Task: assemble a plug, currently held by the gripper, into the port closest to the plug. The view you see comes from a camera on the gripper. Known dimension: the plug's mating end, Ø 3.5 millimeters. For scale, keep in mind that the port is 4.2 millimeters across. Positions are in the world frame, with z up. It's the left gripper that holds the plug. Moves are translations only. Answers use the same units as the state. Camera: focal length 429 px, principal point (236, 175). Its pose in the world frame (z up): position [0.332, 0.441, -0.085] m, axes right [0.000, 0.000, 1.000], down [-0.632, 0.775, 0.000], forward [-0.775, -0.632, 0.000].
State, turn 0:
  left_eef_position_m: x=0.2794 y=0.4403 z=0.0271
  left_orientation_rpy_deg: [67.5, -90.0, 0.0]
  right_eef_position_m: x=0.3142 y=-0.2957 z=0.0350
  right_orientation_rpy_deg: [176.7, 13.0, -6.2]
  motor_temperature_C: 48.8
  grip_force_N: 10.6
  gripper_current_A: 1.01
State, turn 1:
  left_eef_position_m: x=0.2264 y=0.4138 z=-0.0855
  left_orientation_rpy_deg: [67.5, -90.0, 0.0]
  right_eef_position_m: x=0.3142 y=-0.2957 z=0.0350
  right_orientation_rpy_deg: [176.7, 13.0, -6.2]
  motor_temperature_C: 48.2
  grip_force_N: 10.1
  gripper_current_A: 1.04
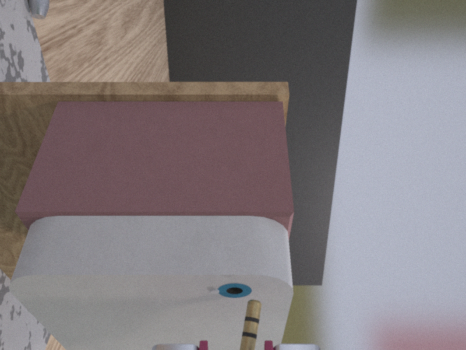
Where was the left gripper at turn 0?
x=0.2794 y=0.4403 z=0.0271
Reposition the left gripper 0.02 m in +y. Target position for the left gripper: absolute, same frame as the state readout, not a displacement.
x=0.2264 y=0.4338 z=-0.0855
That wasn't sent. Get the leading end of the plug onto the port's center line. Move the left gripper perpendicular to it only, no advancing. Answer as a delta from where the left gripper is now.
x=-0.0002 y=0.0000 z=-0.0050
